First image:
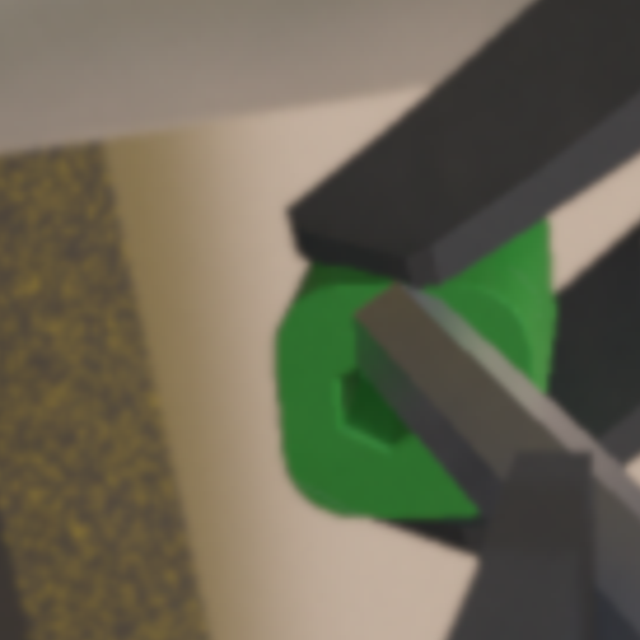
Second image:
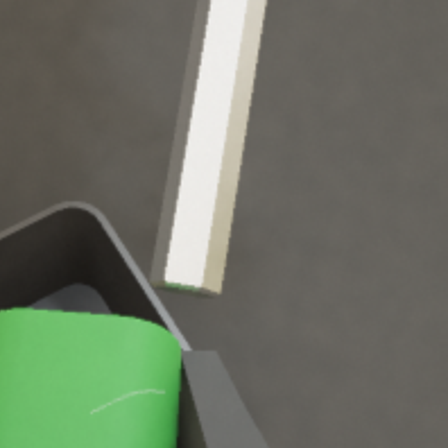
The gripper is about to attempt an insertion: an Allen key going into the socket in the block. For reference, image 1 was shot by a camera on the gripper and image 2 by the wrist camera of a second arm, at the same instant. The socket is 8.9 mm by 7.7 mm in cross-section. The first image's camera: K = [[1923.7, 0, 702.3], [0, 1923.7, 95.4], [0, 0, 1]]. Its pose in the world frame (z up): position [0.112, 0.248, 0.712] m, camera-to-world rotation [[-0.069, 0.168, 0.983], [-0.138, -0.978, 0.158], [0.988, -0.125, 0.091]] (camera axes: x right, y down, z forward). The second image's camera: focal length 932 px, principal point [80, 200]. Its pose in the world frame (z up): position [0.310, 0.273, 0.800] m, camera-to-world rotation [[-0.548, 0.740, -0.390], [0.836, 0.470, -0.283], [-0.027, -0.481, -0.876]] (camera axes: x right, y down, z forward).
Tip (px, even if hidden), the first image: [397, 330]
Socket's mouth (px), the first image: [385, 402]
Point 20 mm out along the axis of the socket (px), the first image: [349, 517]
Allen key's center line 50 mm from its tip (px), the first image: [624, 569]
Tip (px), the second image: [183, 291]
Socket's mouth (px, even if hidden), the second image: [87, 364]
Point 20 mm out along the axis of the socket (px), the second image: [107, 221]
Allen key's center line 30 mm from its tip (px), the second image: [223, 51]
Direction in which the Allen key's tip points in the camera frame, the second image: [-0.18, 0.96, -0.19]
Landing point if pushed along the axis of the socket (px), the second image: [178, 361]
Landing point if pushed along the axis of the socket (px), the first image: [411, 288]
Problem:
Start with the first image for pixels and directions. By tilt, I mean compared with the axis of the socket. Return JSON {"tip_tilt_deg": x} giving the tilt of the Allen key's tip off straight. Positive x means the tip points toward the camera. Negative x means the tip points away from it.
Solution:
{"tip_tilt_deg": -13}
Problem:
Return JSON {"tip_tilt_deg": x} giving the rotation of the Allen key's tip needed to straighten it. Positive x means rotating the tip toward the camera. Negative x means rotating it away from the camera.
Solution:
{"tip_tilt_deg": 13}
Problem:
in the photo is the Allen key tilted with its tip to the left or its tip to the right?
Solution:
left
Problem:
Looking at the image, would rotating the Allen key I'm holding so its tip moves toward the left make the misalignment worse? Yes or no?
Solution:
Yes
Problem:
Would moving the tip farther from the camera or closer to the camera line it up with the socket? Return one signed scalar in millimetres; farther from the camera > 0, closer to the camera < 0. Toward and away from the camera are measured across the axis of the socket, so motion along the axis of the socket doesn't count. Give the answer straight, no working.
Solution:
11
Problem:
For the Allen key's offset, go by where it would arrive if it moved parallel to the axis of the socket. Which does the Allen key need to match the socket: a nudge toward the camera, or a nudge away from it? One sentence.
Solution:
It needs a nudge away from the camera.
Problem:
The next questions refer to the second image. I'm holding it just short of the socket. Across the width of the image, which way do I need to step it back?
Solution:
To the left.
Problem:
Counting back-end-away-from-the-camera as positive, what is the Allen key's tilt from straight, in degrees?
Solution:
-23 degrees
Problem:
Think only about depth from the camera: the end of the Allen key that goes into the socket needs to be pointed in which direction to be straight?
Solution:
Toward the camera
